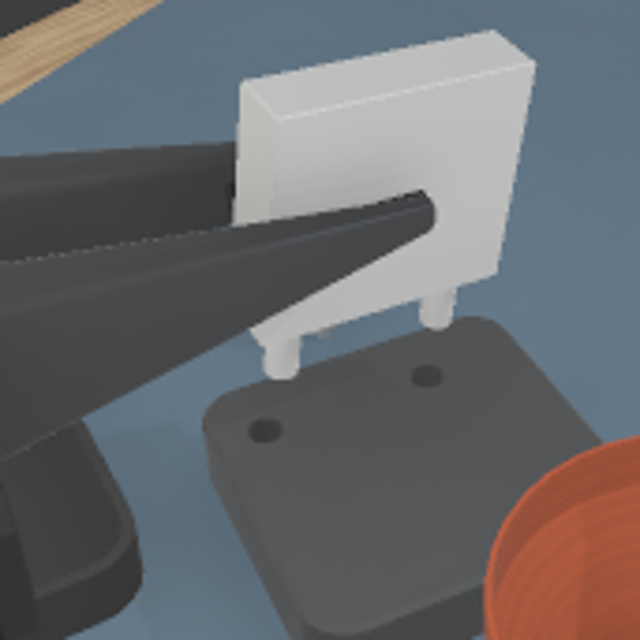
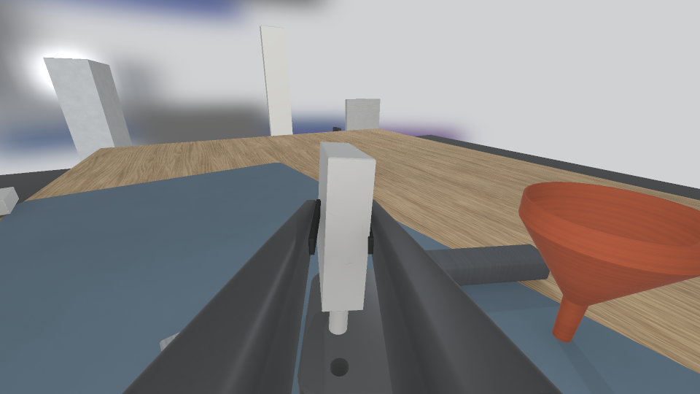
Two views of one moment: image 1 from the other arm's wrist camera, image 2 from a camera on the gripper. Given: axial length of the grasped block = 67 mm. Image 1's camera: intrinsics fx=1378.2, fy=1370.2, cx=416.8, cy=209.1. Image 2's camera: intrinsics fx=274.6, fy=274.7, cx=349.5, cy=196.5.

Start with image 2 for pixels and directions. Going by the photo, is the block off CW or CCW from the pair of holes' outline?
It's off 6° CCW.
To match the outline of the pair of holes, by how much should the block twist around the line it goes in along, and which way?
Clockwise, 6°.
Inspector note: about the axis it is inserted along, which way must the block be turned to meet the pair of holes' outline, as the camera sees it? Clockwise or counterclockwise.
clockwise
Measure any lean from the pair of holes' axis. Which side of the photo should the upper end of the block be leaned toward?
The left.
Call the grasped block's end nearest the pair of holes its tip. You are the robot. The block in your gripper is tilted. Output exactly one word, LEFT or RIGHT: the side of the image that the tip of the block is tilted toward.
LEFT
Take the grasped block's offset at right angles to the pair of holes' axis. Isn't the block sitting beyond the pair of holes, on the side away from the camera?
Yes
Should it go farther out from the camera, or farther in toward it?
Farther in toward the camera, 4.6 mm.
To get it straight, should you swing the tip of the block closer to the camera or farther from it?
farther
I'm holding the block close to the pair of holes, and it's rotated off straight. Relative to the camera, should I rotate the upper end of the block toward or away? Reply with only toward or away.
toward
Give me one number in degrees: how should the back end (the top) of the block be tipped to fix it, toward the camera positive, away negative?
+6°
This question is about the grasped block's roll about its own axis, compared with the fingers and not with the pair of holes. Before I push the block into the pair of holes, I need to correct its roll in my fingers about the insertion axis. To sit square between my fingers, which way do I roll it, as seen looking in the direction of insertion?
Clockwise
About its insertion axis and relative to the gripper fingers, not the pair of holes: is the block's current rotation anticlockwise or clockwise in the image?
anticlockwise
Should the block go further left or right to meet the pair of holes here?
right
